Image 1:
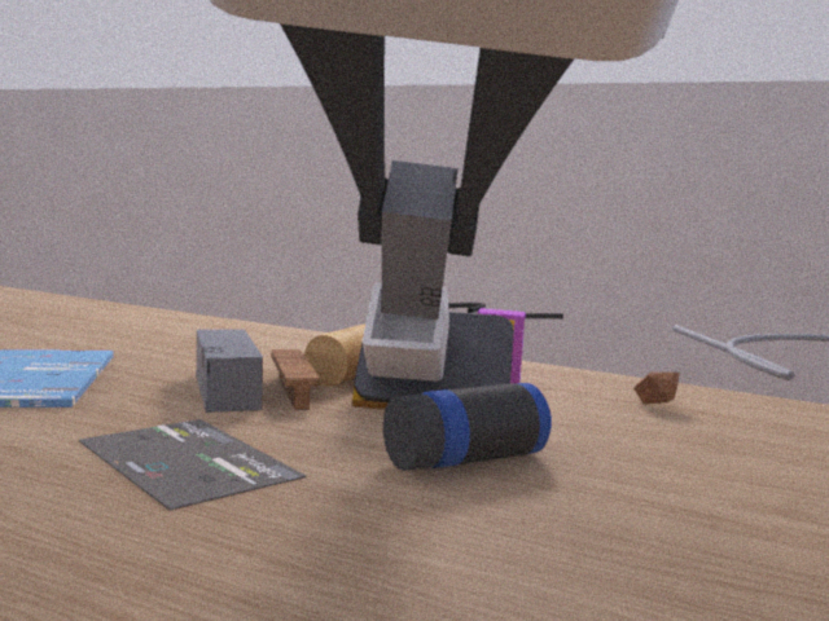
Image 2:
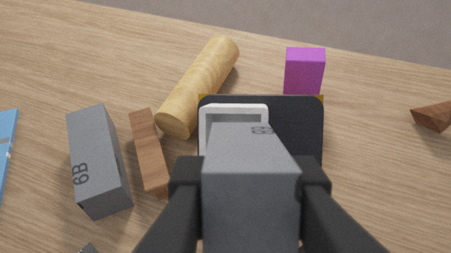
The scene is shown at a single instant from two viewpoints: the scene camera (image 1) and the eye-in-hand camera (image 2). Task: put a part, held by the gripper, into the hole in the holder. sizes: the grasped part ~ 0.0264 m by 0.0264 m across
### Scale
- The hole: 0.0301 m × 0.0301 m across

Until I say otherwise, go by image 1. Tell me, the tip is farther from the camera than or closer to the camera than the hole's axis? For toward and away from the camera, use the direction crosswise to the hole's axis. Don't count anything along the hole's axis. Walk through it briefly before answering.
Tip at (413, 292), hole at (405, 315)
Gap along the axis ≈ 19.4 mm
Pushed straight in, it lands at (415, 316)
Its miss has a component of 2.5 px closer to the camera
Scale that way ≈ 1.67 px/mm
Offset = 2.5 / 1.67 = 1.5 mm
Answer: Closer

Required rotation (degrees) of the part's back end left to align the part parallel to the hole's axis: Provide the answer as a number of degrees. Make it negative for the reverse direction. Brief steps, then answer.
Tip at (413, 292)
50 mm back along its center line: (418, 227)
If it were straight, that would be at (406, 219)
The difference has a component of 11.2 px right
At about 2.43 px/mm, that's 11.2 / 2.43 = 4.6 mm
Its back end leans asin(4.6 / 50) = 5° that way, so its tip points left
Answer: 5

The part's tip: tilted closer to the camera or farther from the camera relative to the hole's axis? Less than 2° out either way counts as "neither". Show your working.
If it were straight, the part would be seen about 37° from end-on
It's seen about 33° from end-on
Its back end leans 37 - 33 = 4° closer to the camera, so its tip points farther from the camera
Answer: Farther

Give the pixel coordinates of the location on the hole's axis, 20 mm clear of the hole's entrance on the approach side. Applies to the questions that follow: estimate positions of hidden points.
(402, 290)

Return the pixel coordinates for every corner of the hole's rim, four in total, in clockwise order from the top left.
(380, 288), (439, 292), (432, 343), (370, 338)

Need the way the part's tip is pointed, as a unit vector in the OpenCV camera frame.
[-0.04, 0.52, 0.85]

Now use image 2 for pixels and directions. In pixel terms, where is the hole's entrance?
(232, 141)

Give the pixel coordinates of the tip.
(239, 148)

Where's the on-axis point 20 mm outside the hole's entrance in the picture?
(229, 148)

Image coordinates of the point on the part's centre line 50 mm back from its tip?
(245, 186)

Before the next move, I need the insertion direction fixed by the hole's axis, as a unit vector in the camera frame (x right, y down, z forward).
[0.11, -0.12, 0.99]

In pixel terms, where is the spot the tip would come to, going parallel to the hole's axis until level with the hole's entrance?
(242, 142)

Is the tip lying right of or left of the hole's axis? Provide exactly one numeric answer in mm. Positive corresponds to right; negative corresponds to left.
5.0

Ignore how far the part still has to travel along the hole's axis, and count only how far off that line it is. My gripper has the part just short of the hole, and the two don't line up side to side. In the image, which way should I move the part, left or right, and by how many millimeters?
Left, 5.0 mm
